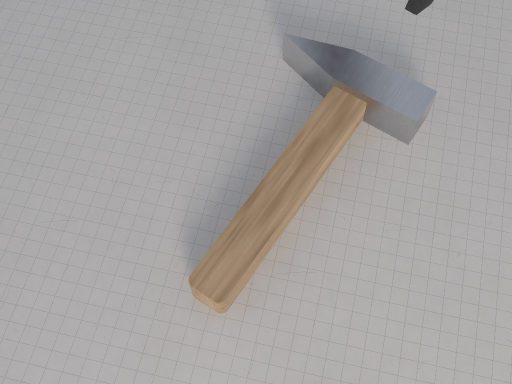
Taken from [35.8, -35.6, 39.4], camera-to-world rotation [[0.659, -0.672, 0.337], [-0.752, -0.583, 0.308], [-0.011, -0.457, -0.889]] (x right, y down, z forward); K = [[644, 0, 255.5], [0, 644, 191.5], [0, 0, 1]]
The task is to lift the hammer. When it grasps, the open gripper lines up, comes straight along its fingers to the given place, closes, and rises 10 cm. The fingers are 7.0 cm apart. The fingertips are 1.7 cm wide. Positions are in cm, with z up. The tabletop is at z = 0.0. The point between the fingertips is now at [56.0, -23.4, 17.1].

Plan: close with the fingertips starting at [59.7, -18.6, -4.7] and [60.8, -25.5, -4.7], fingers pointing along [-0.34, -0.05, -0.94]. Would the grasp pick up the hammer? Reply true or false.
false
